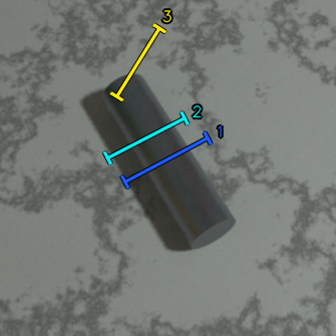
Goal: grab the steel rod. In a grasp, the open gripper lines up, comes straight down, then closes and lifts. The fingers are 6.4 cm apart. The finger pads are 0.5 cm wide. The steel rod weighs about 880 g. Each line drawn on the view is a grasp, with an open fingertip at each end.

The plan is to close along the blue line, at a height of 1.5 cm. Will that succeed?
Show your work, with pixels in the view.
Open fingertips: (125, 181) and (207, 138)
Way in: clear.
The fingers overlap it by 1.9 cm from their tips.
Width at the pads: 3.3 cm
Once gripped, the pads press on it head-on.
Weight: about 880 g
Center of mass: (166, 158), 0.1 cm horizontally from the middle of where it's gripped
The pads can hold that.
Answer: Yes
